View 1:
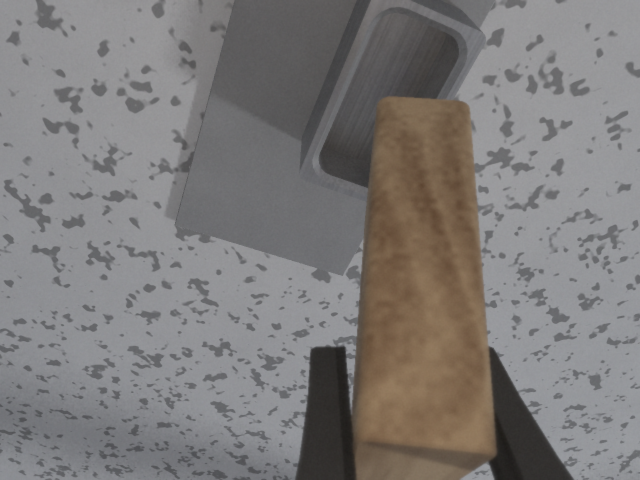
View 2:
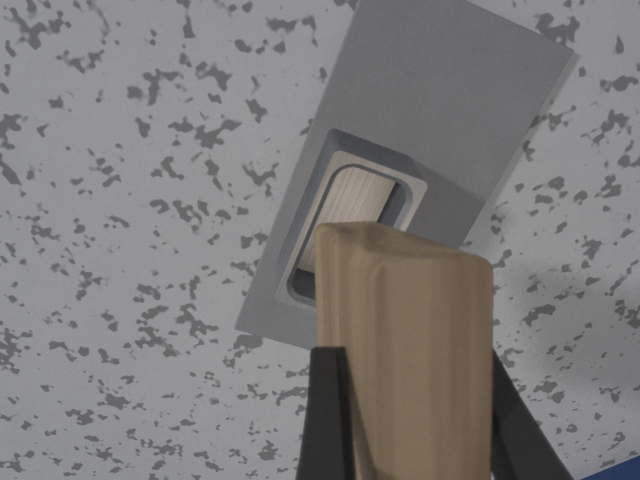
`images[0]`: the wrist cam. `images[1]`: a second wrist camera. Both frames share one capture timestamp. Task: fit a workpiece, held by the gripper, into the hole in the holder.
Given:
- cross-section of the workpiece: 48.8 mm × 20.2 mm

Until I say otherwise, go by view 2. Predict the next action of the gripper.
Swing the workpiece's tail end 9° left and 19° to the far side, pivoting on its leading end. Turn it 21° clockwise, as seen from its tail end. Shift the workpiece 2.7 mm right. Then push it straight in.
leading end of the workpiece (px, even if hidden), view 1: (409, 171)
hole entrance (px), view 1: (384, 113)
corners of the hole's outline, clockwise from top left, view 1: (384, 7), (469, 44), (384, 196), (312, 171)
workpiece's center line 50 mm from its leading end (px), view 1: (407, 361)
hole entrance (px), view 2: (347, 244)
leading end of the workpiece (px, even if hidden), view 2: (349, 302)
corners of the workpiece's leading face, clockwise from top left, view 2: (314, 224), (379, 221), (381, 376), (319, 382)
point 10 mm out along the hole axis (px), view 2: (349, 258)
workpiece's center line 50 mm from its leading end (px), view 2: (397, 362)
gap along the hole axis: 37.1 mm
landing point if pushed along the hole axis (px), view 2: (339, 244)
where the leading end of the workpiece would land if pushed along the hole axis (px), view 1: (393, 113)
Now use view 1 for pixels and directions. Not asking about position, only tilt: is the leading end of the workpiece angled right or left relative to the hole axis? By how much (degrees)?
right, 12°
